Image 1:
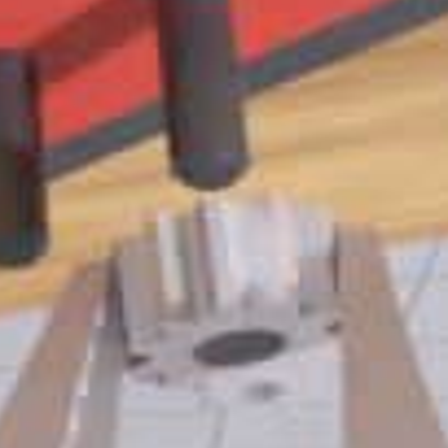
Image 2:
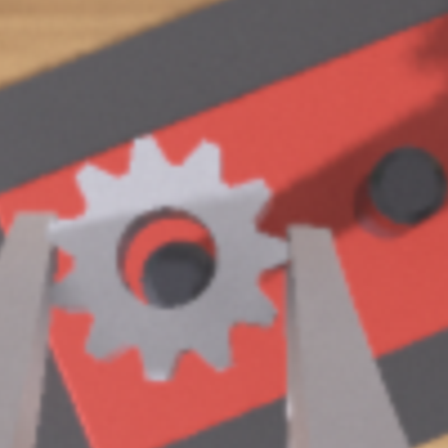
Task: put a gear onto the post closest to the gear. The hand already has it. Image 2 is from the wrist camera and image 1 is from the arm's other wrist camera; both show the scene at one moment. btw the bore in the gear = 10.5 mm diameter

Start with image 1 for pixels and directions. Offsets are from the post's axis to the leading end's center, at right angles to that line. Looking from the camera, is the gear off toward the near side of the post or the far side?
Far side

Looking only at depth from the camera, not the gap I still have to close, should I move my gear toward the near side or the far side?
Toward the near side.

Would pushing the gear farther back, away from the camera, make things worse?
Yes

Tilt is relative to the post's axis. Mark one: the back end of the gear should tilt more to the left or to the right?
left

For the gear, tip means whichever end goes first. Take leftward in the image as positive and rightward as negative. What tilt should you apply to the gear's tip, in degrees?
-2°

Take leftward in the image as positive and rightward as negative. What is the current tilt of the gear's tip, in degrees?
2°
